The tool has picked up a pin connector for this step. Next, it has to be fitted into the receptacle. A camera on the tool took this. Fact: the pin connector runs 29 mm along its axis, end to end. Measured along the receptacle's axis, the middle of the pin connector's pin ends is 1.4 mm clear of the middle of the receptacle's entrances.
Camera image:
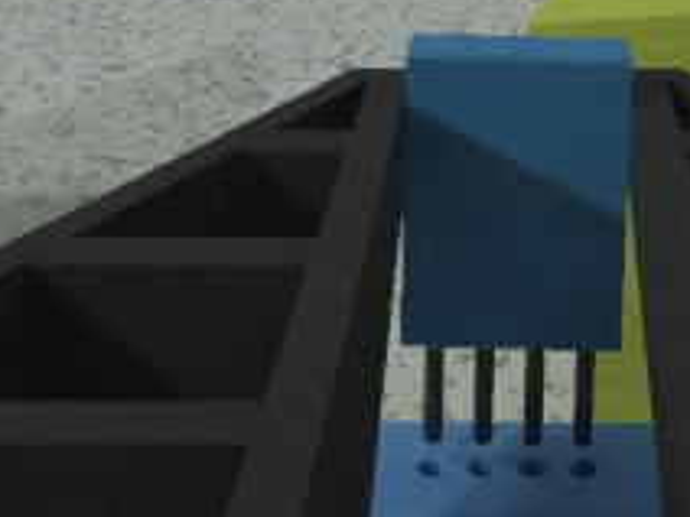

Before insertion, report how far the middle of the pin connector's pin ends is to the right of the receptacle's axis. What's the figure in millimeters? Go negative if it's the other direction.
0.0
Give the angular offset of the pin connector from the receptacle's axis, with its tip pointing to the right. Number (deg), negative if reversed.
-2.3
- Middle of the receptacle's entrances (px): x=508, y=467
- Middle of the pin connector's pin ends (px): x=507, y=439
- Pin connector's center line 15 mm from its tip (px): x=513, y=239
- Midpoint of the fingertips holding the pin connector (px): x=516, y=95
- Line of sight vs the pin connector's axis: 58.0°
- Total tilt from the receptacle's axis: 2.3°
